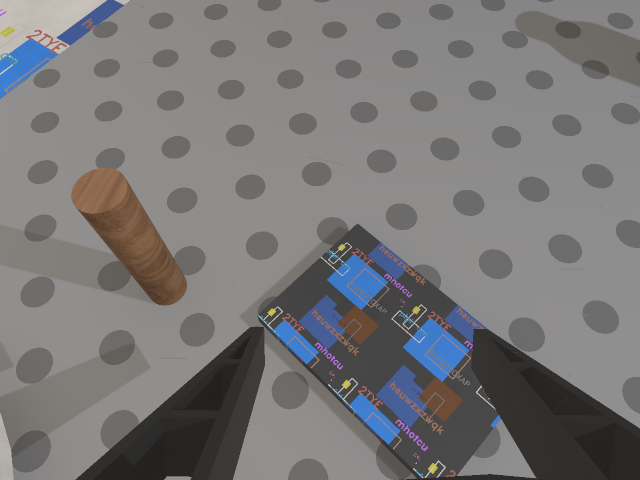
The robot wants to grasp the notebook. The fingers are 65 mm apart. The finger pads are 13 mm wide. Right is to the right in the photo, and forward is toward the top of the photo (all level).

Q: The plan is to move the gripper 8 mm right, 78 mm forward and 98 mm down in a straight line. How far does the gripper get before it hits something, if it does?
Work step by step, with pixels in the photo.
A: Path of the gripper's tip: [368, 347] to [363, 261]
Height above the table: 135 mm to 37 mm
Nothing is in the way.
Answer: All the way
